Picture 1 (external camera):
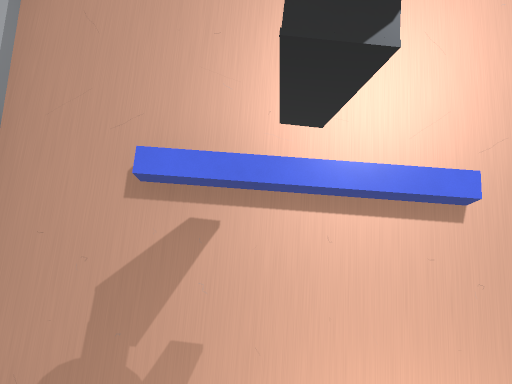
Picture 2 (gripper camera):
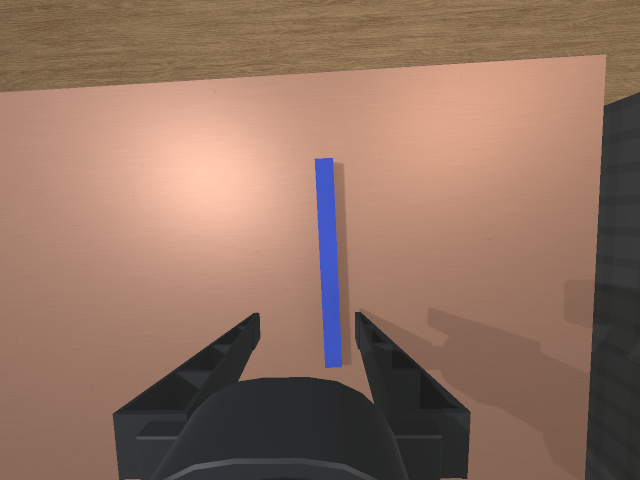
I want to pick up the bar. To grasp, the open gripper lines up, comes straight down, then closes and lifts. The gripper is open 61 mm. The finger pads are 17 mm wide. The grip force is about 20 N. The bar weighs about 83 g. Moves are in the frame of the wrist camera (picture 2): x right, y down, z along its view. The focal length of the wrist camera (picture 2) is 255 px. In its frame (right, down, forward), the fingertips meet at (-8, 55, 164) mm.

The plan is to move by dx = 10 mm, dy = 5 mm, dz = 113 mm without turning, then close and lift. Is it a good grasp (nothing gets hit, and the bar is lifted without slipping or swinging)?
No

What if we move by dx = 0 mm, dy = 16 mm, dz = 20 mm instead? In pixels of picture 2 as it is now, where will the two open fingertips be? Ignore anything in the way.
(266, 337) and (350, 336)

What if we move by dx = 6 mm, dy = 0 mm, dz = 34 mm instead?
(278, 310) and (356, 310)

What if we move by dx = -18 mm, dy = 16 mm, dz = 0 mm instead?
(232, 350) and (327, 350)

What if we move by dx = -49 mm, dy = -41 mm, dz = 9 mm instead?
(191, 260) and (280, 259)

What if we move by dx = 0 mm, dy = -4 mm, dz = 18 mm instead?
(266, 311) and (351, 310)

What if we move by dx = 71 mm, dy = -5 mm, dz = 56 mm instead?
(358, 298) and (428, 297)

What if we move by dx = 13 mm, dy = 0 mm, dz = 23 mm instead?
(285, 314) and (368, 314)
